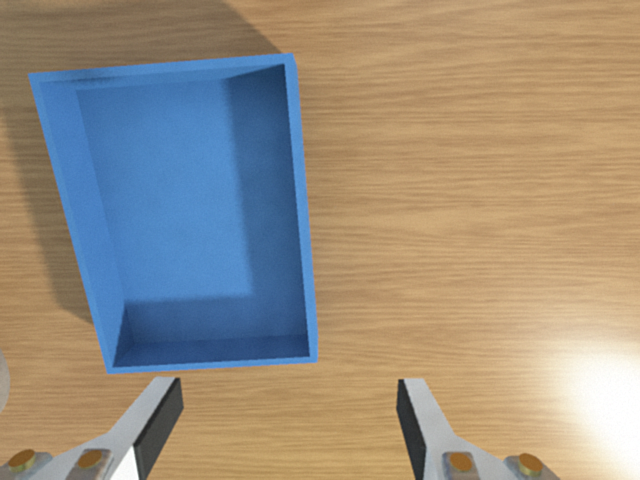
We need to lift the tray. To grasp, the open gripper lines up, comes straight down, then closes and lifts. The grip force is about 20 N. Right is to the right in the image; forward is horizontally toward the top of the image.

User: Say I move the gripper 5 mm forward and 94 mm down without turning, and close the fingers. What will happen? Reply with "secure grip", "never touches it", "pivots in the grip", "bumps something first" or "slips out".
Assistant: secure grip

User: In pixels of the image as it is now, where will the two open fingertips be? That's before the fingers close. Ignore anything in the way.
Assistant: (245, 271) and (363, 271)

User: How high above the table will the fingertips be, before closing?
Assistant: 14 mm

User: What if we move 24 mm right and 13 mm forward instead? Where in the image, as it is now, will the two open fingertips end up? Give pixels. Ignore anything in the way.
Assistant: (256, 357) and (477, 358)

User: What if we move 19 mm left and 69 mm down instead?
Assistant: (197, 298) and (330, 299)

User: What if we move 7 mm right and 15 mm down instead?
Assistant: (218, 363) and (408, 365)

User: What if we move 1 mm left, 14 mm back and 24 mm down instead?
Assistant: (208, 381) and (380, 382)

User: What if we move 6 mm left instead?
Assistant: (162, 392) and (376, 393)

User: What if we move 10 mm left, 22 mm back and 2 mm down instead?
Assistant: (161, 443) and (361, 444)
